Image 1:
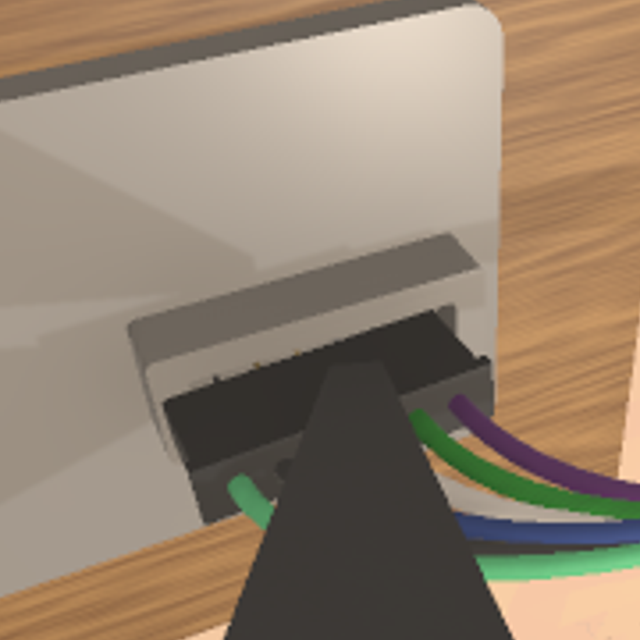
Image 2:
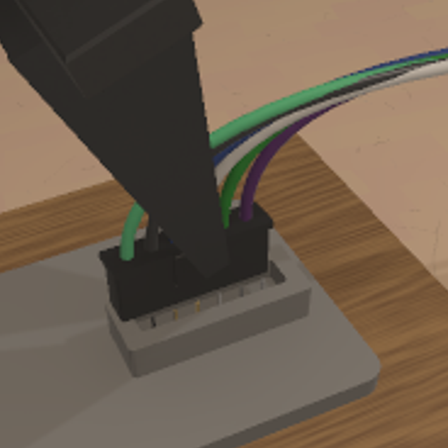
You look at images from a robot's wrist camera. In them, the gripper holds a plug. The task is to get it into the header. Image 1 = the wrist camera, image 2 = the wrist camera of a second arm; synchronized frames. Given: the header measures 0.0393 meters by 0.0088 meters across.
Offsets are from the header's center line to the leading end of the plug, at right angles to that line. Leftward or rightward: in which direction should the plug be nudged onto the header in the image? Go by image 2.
Rightward

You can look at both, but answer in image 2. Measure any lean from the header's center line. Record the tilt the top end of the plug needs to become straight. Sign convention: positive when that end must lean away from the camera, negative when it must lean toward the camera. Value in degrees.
-3°

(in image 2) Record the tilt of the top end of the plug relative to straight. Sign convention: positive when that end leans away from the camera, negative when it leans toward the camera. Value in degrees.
3°

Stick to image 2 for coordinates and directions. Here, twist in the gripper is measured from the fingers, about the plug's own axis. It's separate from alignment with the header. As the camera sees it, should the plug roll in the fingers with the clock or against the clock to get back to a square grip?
with the clock

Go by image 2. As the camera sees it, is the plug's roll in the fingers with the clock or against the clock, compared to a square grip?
against the clock

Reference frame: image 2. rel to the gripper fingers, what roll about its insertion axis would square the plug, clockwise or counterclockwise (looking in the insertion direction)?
clockwise

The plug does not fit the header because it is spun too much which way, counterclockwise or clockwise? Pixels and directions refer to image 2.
counterclockwise

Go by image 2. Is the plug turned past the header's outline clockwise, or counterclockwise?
counterclockwise

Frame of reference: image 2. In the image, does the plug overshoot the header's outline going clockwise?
No.
